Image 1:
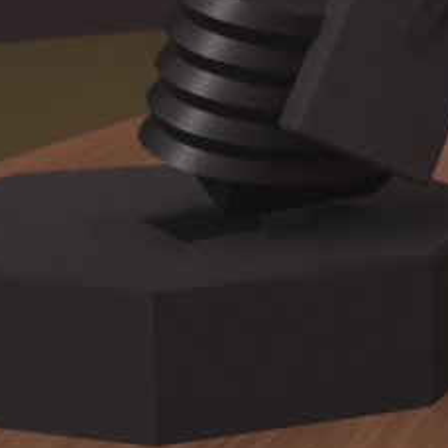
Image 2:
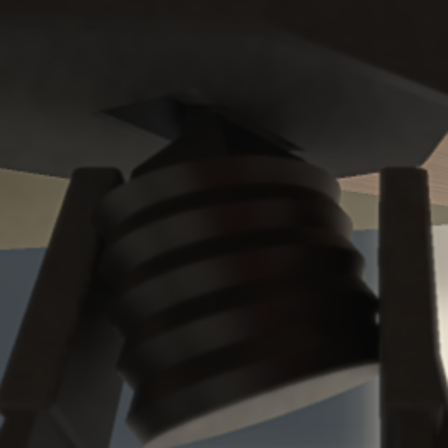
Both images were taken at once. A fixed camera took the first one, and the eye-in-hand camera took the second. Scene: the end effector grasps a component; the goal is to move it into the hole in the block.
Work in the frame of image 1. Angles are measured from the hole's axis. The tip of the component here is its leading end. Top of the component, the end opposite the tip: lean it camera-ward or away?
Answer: Away
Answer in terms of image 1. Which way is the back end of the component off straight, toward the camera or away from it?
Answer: Toward the camera, by 16.0°.
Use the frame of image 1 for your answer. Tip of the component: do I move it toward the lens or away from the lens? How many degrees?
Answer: Toward the lens, 16.0°
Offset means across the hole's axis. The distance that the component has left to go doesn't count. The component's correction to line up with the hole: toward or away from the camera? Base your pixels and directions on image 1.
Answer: Away
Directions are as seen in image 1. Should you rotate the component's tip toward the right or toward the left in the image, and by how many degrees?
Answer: Toward the right, 13.5°
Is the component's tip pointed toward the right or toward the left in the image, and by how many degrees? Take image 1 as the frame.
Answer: Toward the left, 13.5°
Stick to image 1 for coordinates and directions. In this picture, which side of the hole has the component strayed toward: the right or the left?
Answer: It has strayed toward the right.
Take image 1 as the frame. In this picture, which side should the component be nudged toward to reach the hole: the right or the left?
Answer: It should be nudged toward the left.
